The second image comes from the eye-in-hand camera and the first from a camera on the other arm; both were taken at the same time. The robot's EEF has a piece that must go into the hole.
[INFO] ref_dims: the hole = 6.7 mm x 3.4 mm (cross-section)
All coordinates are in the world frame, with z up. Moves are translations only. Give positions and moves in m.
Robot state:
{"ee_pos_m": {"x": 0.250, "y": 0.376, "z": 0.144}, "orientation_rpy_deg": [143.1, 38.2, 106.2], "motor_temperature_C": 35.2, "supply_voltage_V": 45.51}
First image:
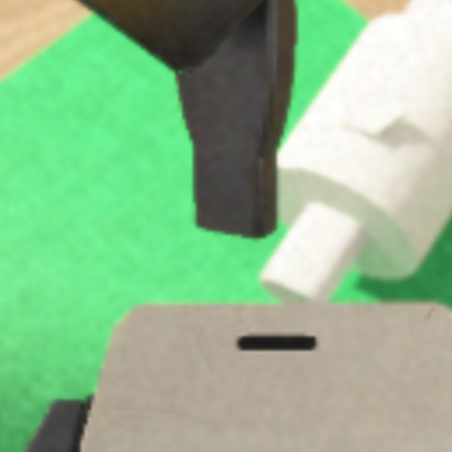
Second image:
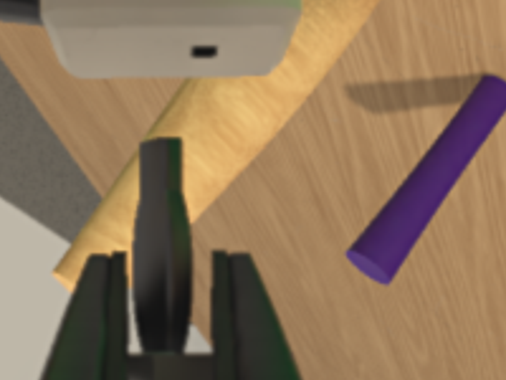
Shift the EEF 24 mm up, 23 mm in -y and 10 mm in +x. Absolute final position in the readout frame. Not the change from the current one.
{"x": 0.260, "y": 0.353, "z": 0.168}
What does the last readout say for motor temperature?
35.2 C
